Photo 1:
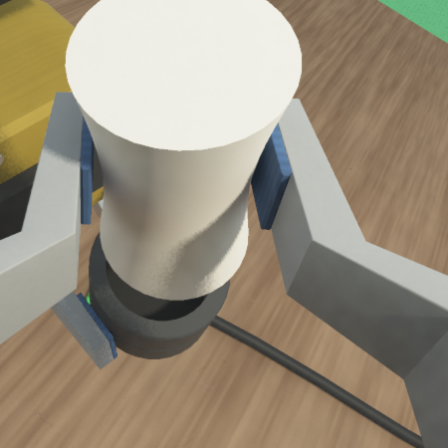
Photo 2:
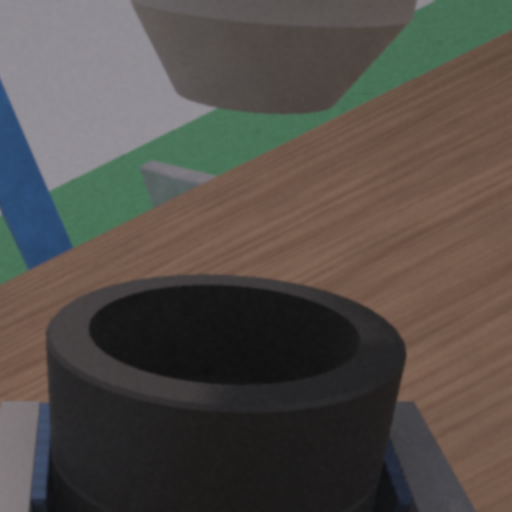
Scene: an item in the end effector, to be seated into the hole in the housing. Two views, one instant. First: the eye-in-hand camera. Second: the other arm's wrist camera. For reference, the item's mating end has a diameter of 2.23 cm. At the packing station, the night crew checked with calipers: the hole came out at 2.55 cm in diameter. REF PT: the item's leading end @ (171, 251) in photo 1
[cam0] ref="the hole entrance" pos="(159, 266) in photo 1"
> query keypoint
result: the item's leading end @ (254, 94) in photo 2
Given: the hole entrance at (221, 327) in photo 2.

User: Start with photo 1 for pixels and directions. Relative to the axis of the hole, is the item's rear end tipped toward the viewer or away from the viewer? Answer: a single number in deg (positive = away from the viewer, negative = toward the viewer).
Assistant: +1.1
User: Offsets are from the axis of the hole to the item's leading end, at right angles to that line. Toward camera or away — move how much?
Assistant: 3 mm away from the camera.
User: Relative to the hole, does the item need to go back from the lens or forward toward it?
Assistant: Back from the lens, 3 mm.
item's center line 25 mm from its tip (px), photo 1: (174, 191)
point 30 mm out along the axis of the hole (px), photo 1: (175, 215)
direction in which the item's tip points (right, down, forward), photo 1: [0.08, 0.56, 0.83]
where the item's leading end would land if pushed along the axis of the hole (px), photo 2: (234, 315)
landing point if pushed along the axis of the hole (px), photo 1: (162, 280)
